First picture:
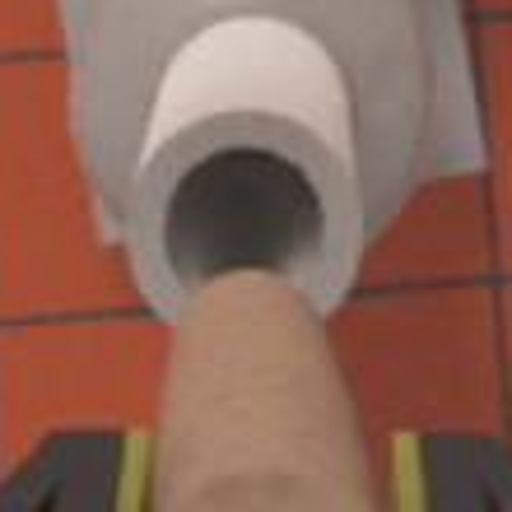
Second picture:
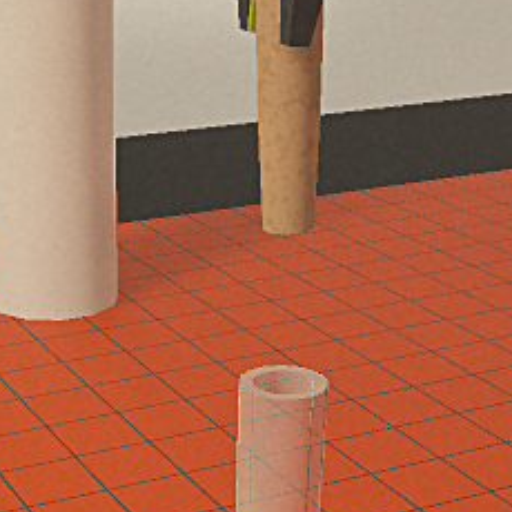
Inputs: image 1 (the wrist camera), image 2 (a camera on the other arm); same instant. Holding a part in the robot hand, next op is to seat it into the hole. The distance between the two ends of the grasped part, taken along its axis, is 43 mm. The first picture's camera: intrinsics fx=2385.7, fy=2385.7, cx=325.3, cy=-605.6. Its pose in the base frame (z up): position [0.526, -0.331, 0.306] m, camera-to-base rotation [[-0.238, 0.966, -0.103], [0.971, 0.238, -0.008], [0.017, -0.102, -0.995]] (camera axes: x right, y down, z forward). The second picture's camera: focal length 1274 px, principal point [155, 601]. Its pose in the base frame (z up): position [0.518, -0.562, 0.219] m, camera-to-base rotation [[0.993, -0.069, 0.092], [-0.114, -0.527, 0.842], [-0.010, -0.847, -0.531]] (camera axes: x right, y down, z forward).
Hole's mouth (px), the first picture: [244, 230]
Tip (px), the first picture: [249, 350]
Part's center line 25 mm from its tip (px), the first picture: [260, 478]
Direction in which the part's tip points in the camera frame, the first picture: [-0.06, 0.13, 0.99]
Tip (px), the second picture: [288, 227]
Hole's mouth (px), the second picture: [283, 382]
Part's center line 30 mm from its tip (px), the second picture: [289, 58]
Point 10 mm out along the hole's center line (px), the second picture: [285, 335]
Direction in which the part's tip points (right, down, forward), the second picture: [0.05, 0.86, 0.51]
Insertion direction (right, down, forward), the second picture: [0.01, 0.85, 0.53]
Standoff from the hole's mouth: 31.1 mm
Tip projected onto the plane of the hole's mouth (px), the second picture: [281, 380]
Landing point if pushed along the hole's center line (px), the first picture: [255, 229]
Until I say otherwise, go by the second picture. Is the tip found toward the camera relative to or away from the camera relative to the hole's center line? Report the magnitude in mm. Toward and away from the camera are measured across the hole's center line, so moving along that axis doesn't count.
Away, 0.7 mm
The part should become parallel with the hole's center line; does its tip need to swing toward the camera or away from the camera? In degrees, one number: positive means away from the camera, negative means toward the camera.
1
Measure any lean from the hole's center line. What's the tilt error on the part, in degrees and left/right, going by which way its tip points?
2° right
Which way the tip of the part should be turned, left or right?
It should be turned to the left.
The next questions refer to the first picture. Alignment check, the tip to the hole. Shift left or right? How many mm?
Left, 0.8 mm
